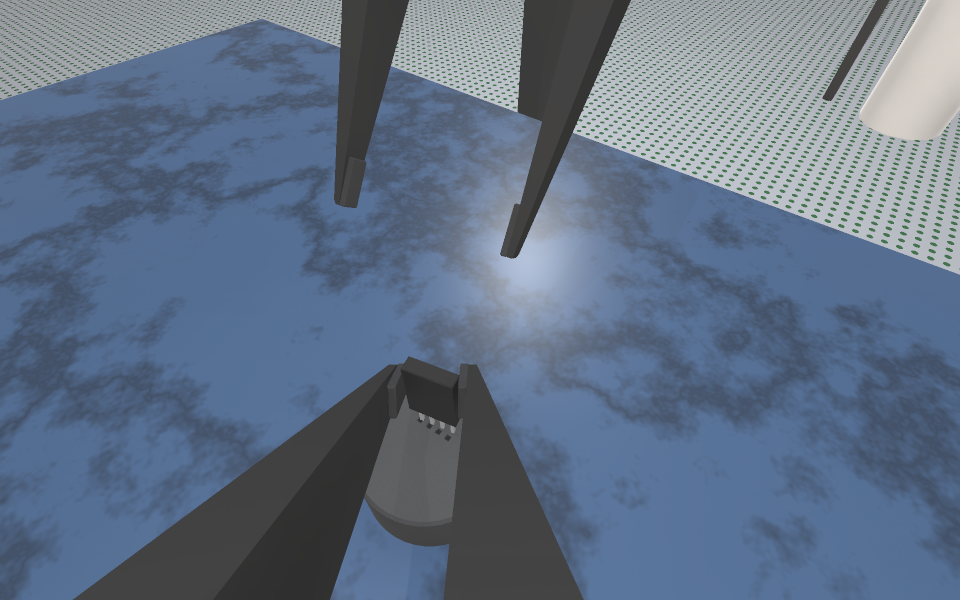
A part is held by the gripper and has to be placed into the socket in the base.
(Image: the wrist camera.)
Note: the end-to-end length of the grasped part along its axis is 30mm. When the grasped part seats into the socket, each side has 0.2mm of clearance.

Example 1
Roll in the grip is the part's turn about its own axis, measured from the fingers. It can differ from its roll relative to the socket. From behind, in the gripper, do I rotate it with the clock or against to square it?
against
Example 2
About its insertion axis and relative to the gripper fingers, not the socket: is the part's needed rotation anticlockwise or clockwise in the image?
anticlockwise
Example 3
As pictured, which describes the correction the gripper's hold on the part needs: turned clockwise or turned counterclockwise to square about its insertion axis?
It needs to be turned counterclockwise.
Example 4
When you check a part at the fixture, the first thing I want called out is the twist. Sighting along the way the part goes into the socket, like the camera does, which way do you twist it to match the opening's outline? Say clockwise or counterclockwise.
clockwise
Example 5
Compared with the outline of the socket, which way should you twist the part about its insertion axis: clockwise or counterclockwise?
Twist it clockwise.
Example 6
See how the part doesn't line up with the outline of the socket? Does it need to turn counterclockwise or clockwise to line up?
clockwise
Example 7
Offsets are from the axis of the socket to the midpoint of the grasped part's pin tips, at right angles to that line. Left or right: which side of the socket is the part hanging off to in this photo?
right
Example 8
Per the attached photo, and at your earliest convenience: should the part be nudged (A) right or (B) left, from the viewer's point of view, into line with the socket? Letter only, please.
B
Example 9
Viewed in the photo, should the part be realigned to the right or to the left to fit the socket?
Left
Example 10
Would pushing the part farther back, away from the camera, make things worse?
Yes
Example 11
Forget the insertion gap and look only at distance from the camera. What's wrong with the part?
Too far from the camera.
